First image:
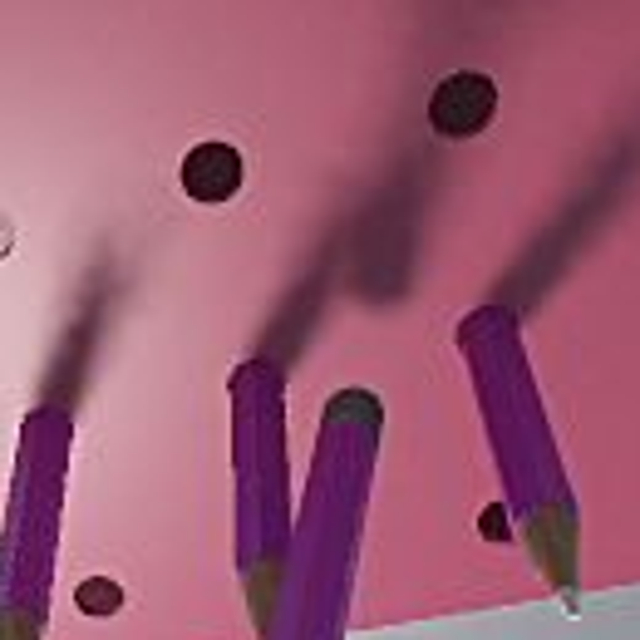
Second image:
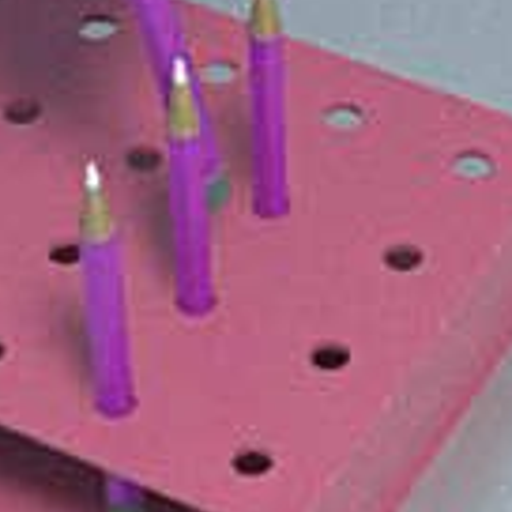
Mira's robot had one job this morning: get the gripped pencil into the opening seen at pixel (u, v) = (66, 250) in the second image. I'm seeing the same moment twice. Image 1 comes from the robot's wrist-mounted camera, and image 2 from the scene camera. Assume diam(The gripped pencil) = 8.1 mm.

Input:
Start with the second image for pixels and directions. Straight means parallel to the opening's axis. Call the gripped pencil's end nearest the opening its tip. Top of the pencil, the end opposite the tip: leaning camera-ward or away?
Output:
Camera-ward
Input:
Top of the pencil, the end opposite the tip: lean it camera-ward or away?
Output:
Away
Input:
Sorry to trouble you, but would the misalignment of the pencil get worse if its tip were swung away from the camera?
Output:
Yes
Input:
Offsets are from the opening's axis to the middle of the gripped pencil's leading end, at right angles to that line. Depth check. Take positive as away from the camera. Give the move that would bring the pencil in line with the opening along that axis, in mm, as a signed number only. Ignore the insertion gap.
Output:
+7
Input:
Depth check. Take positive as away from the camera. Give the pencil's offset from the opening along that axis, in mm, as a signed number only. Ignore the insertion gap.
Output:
-7
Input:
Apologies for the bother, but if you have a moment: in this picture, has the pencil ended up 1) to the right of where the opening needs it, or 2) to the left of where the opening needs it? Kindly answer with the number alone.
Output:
1
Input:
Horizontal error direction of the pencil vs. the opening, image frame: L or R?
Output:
R
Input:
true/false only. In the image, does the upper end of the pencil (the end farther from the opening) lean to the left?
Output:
true
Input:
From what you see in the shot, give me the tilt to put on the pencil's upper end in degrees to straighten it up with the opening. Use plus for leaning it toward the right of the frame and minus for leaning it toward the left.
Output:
10°
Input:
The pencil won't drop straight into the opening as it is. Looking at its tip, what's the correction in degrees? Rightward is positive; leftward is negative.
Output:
-10°
